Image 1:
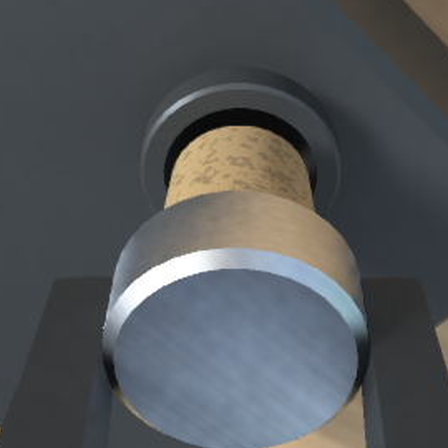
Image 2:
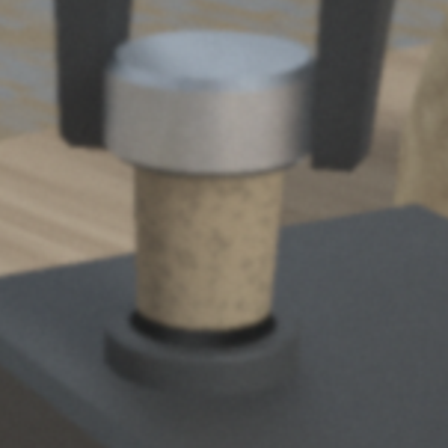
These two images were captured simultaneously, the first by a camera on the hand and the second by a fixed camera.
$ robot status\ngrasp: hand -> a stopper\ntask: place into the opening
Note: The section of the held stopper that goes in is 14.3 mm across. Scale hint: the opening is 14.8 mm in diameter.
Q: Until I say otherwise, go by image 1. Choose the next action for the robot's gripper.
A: It's lined up and straight, so push it straight in.
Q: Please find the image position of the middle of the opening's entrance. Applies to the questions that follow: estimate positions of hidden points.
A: (240, 176)
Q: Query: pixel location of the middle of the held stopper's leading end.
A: (240, 186)
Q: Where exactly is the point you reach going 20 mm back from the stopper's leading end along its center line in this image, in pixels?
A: (236, 322)
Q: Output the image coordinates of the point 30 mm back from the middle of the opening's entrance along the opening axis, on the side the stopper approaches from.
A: (235, 397)
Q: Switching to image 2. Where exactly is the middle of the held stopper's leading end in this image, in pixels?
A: (203, 304)
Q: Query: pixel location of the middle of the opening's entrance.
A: (202, 321)
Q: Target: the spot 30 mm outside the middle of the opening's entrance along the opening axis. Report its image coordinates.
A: (213, 18)
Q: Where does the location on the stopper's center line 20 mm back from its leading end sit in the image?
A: (210, 105)
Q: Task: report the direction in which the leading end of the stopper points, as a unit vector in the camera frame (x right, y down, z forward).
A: [0.01, 0.90, 0.44]
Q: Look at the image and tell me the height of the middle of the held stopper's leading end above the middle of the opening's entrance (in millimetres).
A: 1.8 mm
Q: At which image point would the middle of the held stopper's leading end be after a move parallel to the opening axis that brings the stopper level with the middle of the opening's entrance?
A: (202, 321)
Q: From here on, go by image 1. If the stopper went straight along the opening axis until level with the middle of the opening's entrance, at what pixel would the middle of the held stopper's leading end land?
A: (240, 176)
